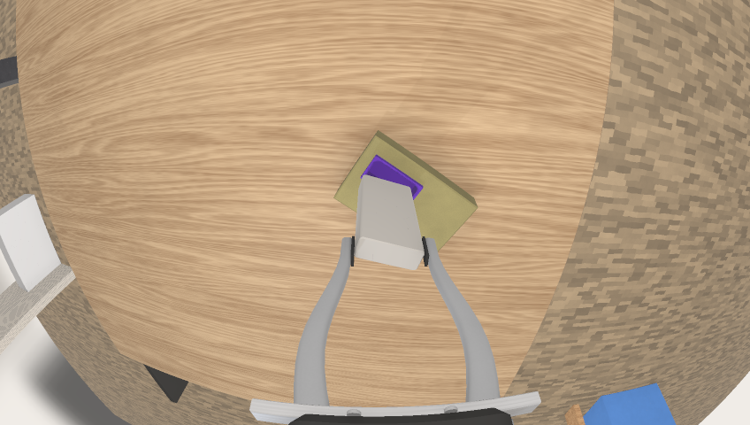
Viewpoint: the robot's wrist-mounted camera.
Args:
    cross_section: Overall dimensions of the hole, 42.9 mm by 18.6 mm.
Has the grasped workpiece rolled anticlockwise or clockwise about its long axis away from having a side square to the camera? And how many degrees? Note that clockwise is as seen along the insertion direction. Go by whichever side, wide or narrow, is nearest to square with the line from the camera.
clockwise, 22°
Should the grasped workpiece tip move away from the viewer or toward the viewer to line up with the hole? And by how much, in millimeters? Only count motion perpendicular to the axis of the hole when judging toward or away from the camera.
toward, 1.3 mm
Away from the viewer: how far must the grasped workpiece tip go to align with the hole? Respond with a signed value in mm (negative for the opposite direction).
-1.3
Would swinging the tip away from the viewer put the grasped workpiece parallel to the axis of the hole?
yes
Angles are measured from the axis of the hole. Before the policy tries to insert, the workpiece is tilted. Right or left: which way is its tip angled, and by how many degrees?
Left, 7 degrees
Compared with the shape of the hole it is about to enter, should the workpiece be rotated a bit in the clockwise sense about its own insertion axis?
Yes
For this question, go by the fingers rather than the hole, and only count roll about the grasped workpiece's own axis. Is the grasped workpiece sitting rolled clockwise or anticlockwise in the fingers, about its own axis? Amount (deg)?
clockwise, 16°
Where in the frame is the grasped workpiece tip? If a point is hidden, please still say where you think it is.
(384, 188)
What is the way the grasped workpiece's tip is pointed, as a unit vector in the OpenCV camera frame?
[-0.01, -0.53, 0.85]
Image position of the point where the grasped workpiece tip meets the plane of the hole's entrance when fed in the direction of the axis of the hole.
(385, 183)
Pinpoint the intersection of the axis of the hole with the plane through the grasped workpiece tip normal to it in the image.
(390, 188)
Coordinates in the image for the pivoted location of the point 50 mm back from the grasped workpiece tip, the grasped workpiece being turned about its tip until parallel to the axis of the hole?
(378, 217)
